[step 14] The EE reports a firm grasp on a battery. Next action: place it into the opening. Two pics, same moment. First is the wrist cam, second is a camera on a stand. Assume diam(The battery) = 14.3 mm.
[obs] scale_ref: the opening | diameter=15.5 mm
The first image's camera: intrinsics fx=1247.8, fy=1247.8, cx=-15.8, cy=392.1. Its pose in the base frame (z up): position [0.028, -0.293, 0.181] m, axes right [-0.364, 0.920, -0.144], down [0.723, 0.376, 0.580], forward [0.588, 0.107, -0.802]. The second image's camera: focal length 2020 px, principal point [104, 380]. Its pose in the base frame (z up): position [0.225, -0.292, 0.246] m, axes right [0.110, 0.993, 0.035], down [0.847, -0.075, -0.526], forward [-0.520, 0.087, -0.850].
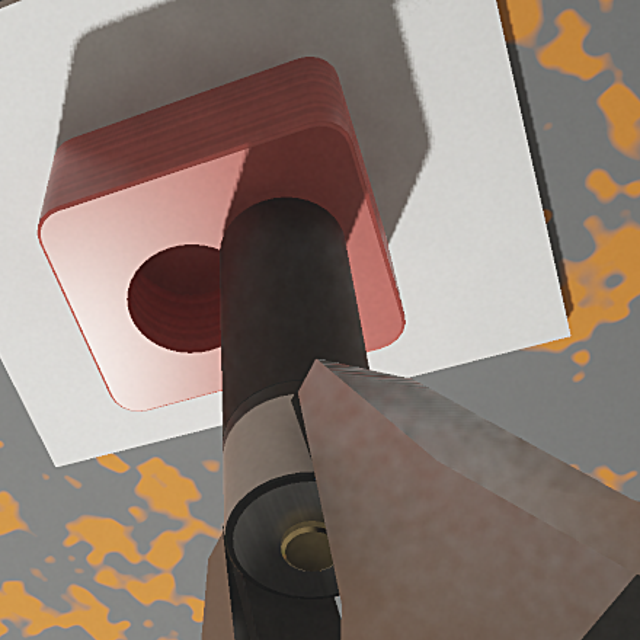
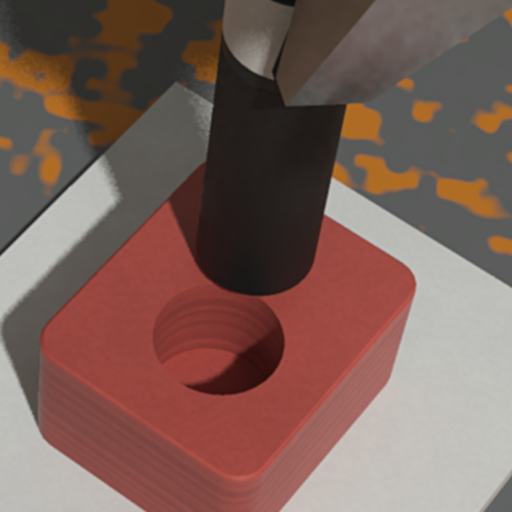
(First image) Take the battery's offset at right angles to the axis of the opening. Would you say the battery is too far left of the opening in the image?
No
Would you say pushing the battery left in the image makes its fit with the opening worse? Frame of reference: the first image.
No
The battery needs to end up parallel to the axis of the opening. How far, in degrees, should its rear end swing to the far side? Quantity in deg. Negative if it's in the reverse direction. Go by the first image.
0
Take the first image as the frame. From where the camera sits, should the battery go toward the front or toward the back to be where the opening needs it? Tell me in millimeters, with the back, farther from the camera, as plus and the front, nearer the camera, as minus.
+7 mm
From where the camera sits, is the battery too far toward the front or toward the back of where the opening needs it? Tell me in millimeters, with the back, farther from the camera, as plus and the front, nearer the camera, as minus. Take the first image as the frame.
-7 mm
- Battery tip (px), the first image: [282, 251]
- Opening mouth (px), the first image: [190, 300]
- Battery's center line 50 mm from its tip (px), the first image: [311, 541]
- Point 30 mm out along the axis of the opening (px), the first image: [187, 452]
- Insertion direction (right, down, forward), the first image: [0.14, -0.58, 0.80]
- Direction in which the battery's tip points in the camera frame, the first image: [0.14, -0.58, 0.80]
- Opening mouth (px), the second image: [218, 338]
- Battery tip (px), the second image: [255, 248]
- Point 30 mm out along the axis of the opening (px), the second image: [242, 182]
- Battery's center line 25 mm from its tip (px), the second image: [277, 114]
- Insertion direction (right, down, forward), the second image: [-0.03, 0.53, 0.85]
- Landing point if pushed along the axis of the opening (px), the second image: [254, 256]
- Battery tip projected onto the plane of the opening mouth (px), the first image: [281, 245]
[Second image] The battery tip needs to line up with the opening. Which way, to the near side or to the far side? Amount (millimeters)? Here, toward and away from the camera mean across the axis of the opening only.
Near side, 13 mm
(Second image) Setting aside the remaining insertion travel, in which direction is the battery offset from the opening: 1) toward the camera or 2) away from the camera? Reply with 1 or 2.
2
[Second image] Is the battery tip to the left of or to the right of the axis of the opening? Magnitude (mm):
Right, 3 mm
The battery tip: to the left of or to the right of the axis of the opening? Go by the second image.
Right
